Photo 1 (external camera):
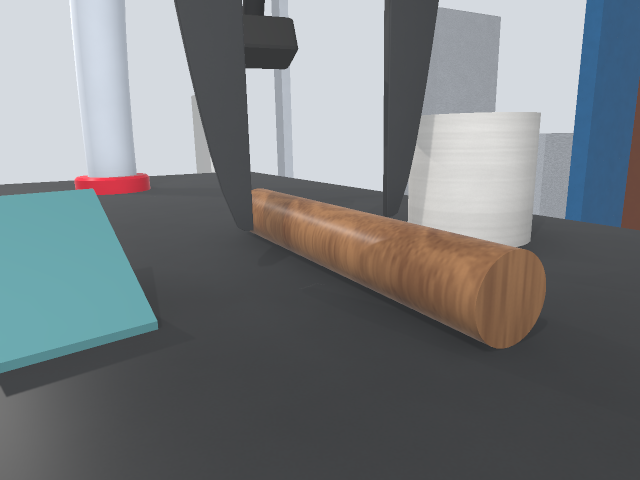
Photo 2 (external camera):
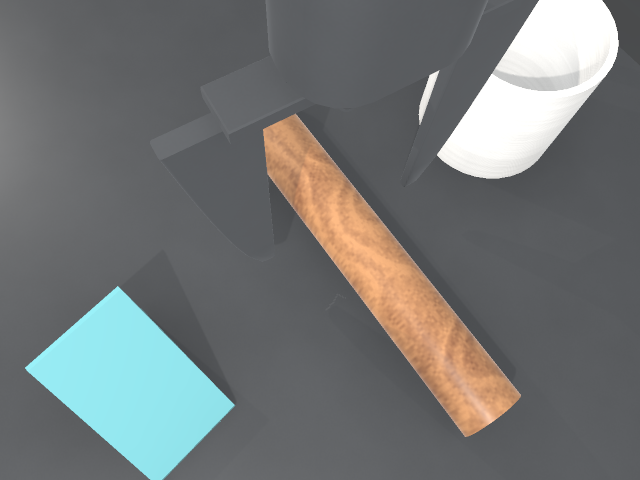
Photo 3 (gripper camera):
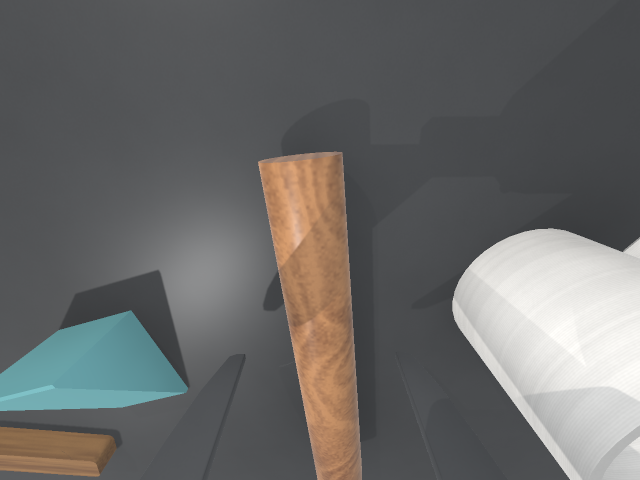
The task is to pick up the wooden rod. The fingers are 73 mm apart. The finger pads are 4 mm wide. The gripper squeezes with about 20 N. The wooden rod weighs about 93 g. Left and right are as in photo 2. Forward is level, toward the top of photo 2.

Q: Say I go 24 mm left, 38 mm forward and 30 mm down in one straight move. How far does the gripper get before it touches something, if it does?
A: About 39 mm
